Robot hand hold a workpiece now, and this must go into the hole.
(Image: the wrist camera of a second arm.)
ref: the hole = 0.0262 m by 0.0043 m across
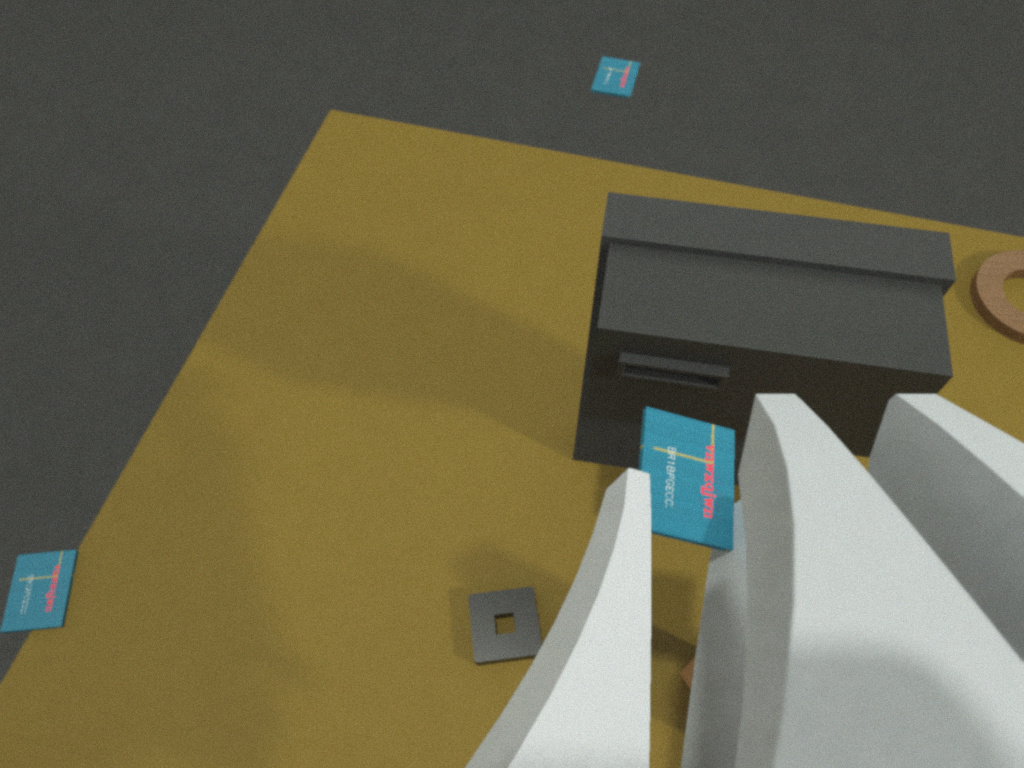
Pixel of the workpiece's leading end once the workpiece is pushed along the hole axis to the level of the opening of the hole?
(693, 355)

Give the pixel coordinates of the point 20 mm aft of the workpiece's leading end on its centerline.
(685, 492)

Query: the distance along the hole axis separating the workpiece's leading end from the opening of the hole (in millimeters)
19.6

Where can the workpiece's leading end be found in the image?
(689, 419)

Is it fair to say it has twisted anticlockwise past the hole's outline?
No

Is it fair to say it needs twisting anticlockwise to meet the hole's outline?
Yes

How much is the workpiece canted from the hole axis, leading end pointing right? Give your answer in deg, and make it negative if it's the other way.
-1

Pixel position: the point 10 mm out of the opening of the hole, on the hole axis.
(668, 407)

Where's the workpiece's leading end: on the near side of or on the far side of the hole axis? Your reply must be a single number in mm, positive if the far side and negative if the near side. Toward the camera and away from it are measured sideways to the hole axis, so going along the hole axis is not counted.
-11.4

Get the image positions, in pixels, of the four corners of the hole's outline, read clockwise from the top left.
(625, 366), (720, 379), (716, 387), (623, 374)

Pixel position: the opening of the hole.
(671, 376)
